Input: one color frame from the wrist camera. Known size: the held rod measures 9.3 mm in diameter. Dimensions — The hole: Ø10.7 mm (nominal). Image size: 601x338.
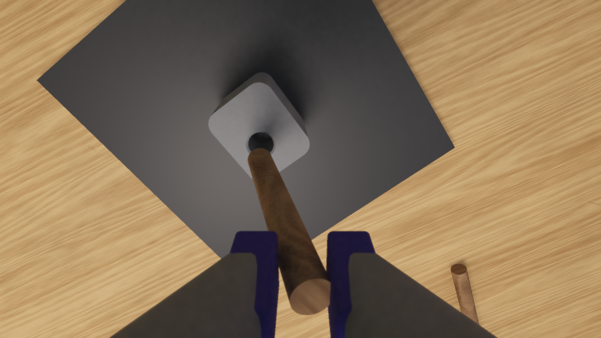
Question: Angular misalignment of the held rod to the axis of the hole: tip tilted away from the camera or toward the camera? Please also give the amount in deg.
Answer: 0.0°
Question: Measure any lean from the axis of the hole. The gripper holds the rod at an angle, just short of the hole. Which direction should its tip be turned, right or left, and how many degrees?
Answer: Right, 10.5 degrees
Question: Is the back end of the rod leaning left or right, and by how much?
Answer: Right, 10.5°
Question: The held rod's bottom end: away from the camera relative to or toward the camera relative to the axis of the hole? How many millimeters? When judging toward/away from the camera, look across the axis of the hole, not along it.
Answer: 1.4 mm away
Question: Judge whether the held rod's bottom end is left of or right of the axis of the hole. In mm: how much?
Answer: 0.2 mm right
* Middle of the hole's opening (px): (260, 145)
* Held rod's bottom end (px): (259, 159)
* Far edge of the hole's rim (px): (259, 156)
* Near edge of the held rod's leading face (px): (260, 148)
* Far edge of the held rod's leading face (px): (258, 170)
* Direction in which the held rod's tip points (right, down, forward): [-0.25, -0.40, 0.88]
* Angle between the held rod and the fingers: 14.5°
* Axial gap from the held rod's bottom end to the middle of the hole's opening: 13.0 mm
